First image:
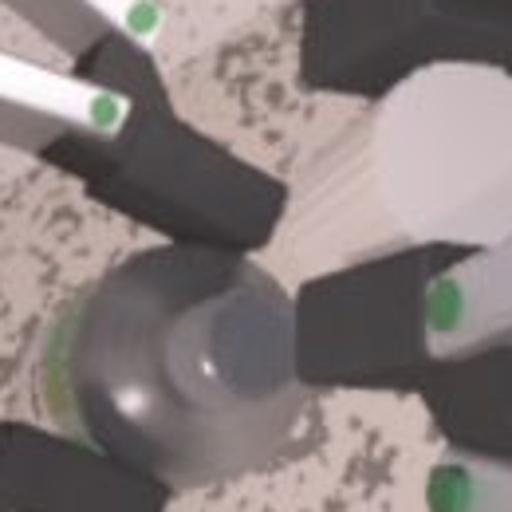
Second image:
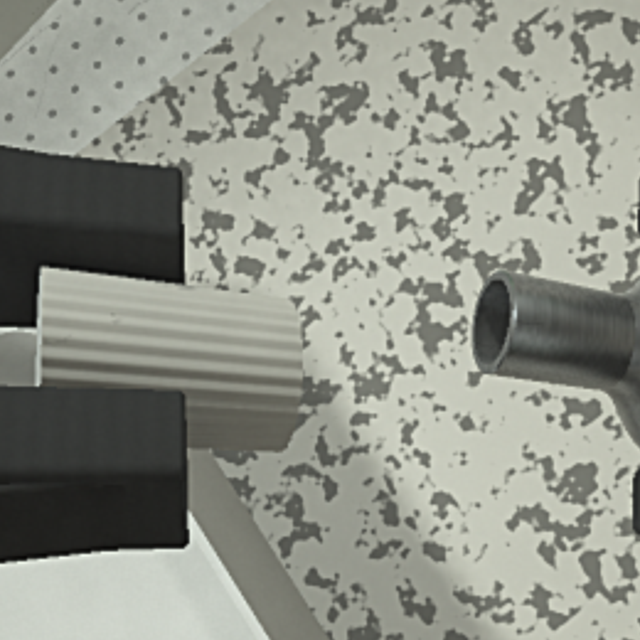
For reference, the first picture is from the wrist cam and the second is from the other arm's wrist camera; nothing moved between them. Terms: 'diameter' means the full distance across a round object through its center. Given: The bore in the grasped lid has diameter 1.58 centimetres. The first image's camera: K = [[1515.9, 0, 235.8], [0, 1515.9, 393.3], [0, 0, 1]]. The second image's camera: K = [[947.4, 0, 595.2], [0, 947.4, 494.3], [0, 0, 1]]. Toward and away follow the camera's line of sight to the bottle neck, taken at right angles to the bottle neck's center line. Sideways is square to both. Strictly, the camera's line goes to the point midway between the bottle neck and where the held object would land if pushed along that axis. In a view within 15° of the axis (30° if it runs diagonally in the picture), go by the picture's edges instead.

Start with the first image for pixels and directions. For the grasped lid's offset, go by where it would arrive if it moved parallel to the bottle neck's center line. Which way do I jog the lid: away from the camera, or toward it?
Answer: toward
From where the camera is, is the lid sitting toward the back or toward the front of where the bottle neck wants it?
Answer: back
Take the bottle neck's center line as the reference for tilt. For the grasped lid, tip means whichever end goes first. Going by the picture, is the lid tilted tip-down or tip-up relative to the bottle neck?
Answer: tip-down
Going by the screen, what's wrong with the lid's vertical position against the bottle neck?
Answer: It's high
